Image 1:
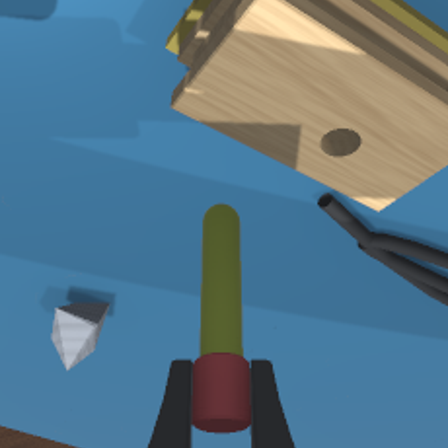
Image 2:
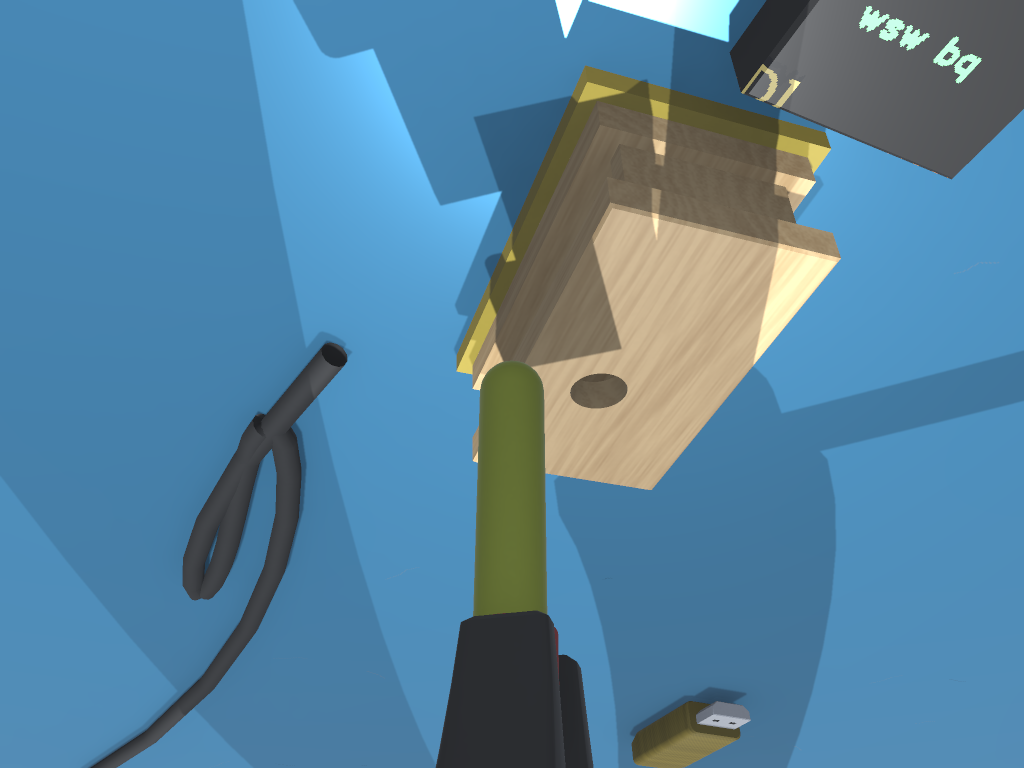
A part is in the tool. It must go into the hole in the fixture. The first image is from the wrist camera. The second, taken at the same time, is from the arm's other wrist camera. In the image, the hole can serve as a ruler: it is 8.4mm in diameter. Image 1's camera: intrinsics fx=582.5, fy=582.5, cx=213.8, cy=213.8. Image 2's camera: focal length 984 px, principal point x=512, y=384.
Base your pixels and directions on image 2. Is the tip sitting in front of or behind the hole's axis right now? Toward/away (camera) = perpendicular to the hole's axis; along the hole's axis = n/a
In front
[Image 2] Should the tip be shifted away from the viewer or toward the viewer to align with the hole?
Away
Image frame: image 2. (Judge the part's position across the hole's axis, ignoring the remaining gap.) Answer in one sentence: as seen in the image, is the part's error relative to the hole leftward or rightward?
Its error is leftward.
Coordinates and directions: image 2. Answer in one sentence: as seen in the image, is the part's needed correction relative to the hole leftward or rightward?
Its needed correction is rightward.
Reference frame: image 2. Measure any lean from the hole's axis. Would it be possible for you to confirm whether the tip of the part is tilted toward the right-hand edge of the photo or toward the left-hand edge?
It is tilted toward the right-hand edge.
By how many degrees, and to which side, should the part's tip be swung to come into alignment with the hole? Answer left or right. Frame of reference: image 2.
2.2 degrees, left
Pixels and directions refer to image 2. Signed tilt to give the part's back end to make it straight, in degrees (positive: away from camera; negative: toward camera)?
-3.3°
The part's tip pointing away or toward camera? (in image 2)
toward
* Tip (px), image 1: x=221, y=207
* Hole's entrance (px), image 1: x=340, y=142
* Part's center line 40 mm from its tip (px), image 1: x=221, y=404
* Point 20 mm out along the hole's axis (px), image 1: x=348, y=220
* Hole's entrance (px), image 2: x=598, y=391
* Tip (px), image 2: x=512, y=366
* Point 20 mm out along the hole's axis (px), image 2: x=611, y=510
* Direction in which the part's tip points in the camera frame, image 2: [0.01, -0.82, 0.57]
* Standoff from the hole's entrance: 13 mm
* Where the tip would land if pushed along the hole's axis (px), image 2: x=509, y=291
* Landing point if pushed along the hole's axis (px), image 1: x=224, y=162
